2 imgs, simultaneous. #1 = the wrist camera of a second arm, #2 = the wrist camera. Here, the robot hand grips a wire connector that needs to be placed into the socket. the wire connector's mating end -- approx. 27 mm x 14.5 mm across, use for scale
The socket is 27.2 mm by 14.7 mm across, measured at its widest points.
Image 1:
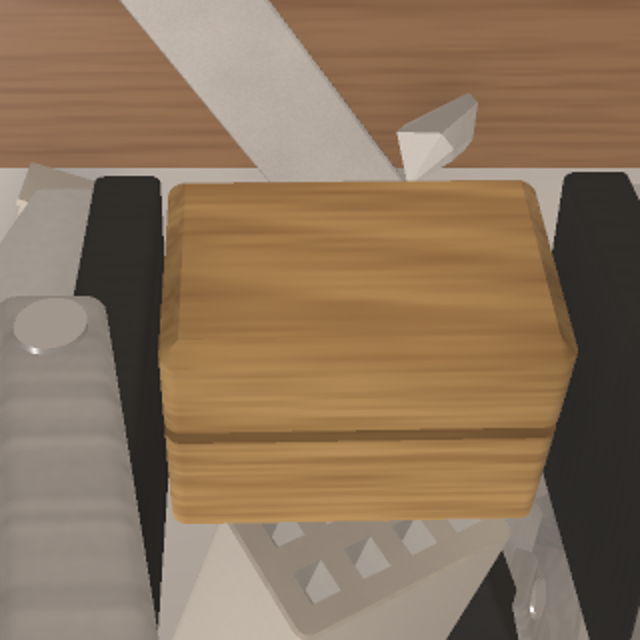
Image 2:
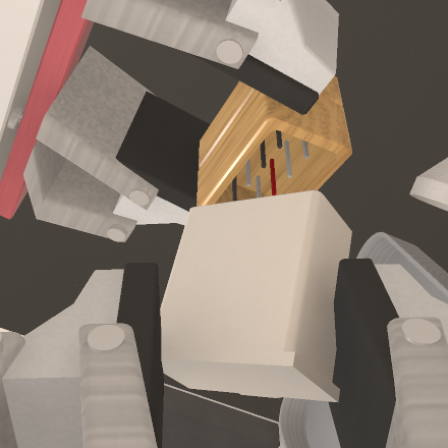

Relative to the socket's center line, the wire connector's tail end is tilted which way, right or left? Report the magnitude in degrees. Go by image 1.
Left, 14°
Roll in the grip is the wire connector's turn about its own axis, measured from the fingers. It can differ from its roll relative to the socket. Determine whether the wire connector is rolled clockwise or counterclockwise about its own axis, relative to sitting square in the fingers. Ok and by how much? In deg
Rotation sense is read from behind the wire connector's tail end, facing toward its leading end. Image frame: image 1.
Counterclockwise, 35°
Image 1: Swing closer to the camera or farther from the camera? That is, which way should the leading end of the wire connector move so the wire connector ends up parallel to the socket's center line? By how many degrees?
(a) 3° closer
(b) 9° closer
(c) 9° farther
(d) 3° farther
b
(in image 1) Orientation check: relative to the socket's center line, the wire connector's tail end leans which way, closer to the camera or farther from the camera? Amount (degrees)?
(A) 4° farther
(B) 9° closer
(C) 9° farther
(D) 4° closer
B
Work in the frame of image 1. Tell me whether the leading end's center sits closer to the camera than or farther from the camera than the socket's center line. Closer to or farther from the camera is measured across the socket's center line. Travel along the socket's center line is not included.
Closer
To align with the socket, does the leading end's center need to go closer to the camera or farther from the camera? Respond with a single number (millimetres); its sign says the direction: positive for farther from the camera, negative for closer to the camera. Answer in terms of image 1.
2.1
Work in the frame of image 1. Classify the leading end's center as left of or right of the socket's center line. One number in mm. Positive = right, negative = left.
3.4
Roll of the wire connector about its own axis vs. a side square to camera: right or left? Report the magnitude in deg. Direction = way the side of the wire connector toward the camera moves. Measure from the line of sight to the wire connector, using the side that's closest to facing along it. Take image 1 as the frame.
Left, 30°
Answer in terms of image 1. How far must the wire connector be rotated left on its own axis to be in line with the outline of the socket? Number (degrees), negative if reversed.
31
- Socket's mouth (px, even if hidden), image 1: (346, 426)
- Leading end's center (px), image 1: (372, 519)
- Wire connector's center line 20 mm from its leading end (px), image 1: (313, 634)
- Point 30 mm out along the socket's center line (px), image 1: (331, 582)
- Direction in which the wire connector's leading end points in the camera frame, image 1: [0.27, -0.81, -0.51]
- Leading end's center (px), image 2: (268, 219)
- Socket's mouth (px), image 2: (269, 186)
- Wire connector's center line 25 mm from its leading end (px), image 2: (239, 352)
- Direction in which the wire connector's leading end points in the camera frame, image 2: [0.25, -0.83, 0.50]
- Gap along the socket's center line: 11.8 mm
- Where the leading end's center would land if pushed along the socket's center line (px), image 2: (265, 172)
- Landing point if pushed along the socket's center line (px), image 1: (381, 452)
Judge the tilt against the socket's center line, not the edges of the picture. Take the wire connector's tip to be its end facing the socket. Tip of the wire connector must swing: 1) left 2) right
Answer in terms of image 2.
1
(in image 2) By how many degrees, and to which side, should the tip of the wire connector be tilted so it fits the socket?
14° to the left
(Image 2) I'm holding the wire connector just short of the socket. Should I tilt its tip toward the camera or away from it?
Away from the camera.
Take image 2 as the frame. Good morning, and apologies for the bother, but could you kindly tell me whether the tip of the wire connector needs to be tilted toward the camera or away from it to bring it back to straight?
Away
